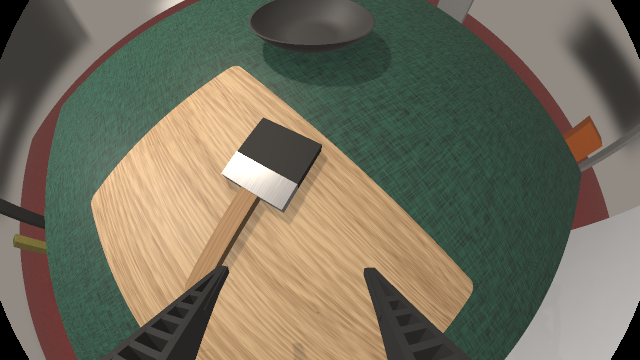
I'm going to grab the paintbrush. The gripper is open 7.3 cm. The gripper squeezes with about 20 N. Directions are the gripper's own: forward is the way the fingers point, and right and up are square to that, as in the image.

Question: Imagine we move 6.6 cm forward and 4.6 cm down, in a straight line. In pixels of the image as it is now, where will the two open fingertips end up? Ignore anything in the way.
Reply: (262, 264) and (343, 264)

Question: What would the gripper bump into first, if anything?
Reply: The table

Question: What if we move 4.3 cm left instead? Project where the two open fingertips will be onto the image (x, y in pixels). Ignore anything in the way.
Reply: (168, 260) and (282, 273)

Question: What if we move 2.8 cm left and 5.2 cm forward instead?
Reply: (218, 224) and (310, 227)

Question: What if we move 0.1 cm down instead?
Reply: (229, 270) and (363, 272)

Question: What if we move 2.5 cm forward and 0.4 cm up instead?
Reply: (240, 239) and (355, 240)

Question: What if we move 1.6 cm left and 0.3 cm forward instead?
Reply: (205, 263) and (332, 269)

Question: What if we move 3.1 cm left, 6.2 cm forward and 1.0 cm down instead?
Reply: (221, 230) and (307, 232)

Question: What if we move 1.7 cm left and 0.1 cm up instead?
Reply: (202, 264) and (332, 271)

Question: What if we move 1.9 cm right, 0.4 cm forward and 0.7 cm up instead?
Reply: (261, 256) and (396, 253)
